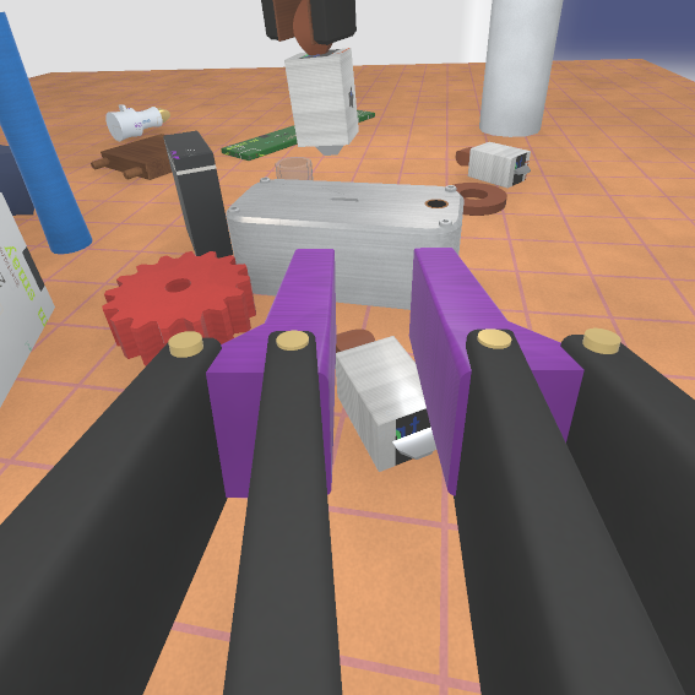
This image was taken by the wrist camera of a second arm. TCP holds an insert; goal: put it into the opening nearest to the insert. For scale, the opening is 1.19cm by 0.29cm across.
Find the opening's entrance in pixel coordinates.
(344, 198)
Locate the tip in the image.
(331, 154)
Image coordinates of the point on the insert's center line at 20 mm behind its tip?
(324, 97)
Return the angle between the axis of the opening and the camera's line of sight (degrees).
68
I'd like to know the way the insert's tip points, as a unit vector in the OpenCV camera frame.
[0.11, 0.84, 0.53]
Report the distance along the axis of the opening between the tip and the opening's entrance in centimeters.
1.8 cm
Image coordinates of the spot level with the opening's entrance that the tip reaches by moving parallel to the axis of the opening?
(333, 199)
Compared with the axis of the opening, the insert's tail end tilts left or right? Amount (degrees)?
4 deg left
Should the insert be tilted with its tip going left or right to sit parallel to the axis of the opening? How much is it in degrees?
4 deg left
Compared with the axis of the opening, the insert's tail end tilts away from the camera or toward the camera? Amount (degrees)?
1 deg away
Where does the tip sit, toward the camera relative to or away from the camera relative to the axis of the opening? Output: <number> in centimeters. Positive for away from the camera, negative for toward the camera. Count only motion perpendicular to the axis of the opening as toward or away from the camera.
0.0
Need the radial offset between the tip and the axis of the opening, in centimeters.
0.4
